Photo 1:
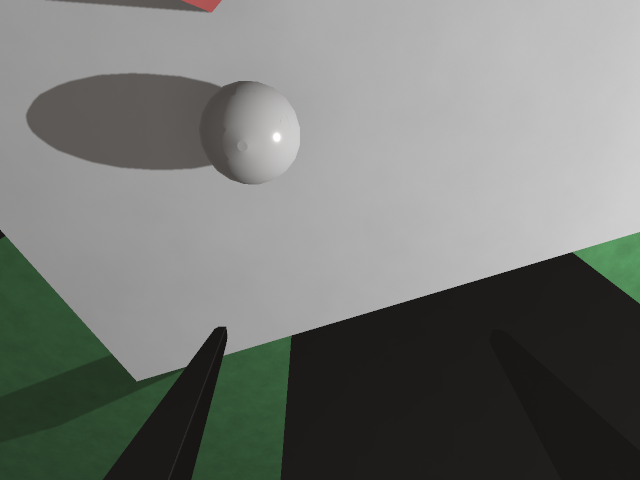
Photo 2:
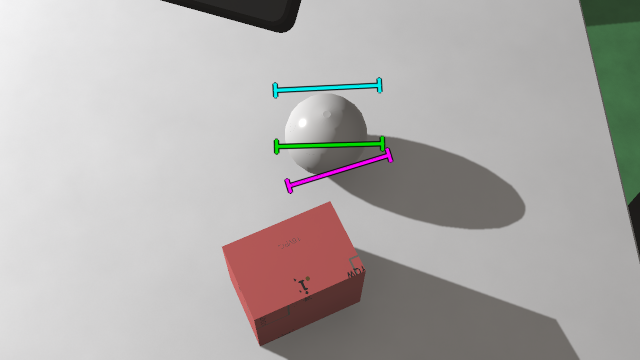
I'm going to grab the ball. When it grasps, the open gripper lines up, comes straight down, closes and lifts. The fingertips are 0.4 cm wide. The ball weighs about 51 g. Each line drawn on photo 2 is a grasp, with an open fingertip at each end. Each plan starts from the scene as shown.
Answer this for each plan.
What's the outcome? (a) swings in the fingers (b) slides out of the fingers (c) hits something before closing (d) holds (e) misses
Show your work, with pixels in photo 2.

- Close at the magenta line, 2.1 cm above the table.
Open fingertips: [288, 185] and [389, 155]
Way in: clear.
The fingers overlap it by 2.0 cm from their tips.
They meet a corner or a slope.
That's too steep for friction to hold.
Answer: b

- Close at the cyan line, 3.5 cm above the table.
Open fingertips: [275, 90] and [379, 85]
Way in: clear.
Between the pads: nothing. They close 0.3 cm to the side of it.
Answer: e
